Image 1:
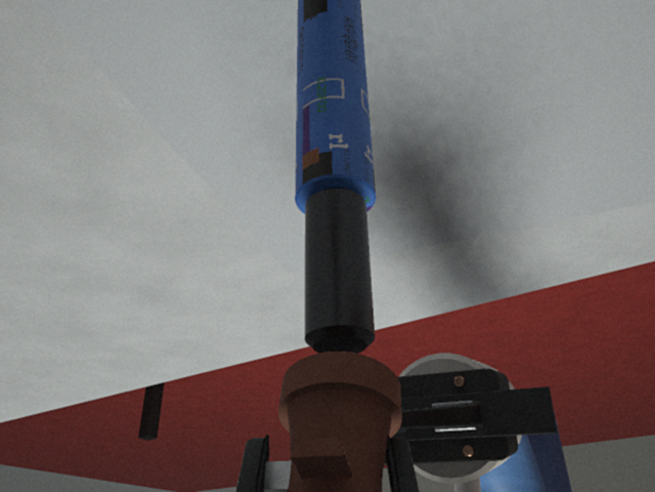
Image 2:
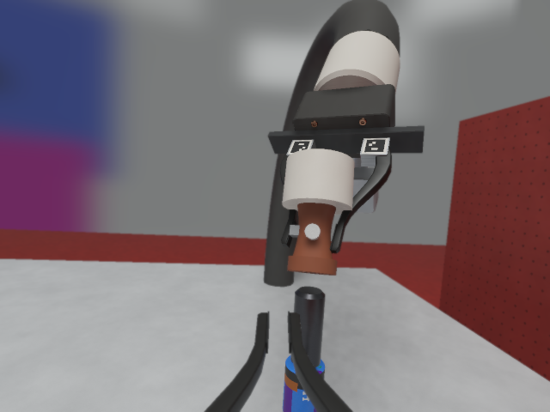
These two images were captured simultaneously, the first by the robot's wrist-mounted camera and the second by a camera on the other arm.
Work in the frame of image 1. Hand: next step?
Swing the held cover's rear end 4° right and 17° farther from the camera, pivoting on its leading end. Then guide it straight on.
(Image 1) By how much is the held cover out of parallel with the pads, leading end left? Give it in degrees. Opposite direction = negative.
-4
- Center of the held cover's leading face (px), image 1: (341, 387)
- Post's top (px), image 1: (340, 346)
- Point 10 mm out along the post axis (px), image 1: (341, 387)
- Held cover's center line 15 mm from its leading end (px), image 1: (337, 447)
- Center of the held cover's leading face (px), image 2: (311, 273)
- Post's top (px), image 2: (310, 290)
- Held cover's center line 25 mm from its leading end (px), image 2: (314, 229)
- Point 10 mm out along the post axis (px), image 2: (311, 272)
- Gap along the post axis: 10 mm
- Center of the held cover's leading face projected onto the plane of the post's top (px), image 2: (310, 290)
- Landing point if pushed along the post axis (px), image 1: (340, 346)
